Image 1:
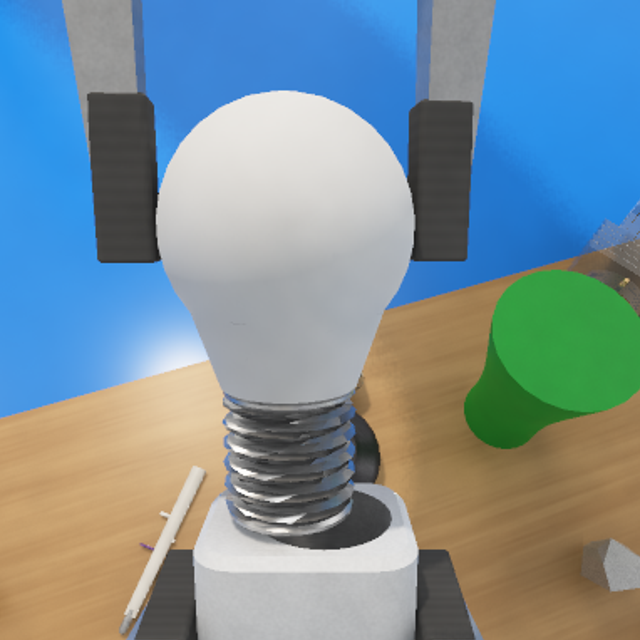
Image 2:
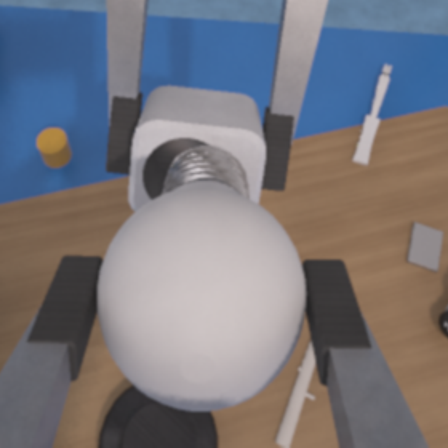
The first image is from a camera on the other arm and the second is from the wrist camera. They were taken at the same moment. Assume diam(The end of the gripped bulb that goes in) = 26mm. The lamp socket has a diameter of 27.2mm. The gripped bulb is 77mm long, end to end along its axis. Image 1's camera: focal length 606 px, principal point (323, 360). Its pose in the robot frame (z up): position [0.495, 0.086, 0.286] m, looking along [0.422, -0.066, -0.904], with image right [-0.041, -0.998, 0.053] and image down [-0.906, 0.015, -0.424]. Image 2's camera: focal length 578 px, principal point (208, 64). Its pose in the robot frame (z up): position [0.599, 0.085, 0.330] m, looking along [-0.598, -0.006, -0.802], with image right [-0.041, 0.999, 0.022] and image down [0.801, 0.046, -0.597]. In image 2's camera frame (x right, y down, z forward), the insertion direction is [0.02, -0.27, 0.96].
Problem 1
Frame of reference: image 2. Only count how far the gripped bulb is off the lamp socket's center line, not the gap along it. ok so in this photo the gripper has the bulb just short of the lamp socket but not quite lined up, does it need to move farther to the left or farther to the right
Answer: farther to the left

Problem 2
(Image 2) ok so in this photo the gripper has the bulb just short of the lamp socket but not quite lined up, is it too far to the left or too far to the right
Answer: too far to the right

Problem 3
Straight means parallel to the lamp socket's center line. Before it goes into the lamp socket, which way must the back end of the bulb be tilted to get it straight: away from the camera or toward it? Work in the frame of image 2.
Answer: The back end must be tilted 2° away from the camera.

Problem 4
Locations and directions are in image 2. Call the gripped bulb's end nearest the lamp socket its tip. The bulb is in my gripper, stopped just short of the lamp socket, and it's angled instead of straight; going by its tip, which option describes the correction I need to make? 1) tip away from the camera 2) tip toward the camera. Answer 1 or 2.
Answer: 2
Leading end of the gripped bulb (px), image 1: (290, 506)
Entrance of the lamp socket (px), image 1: (324, 515)
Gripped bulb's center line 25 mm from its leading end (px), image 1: (288, 387)
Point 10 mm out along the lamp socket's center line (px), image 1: (324, 468)
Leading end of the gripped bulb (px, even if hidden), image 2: (206, 181)
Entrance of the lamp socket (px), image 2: (185, 177)
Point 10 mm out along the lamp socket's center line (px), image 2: (183, 192)
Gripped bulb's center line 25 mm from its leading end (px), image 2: (204, 222)
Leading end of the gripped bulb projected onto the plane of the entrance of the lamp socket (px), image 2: (206, 178)
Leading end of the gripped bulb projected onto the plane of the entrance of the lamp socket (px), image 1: (290, 515)
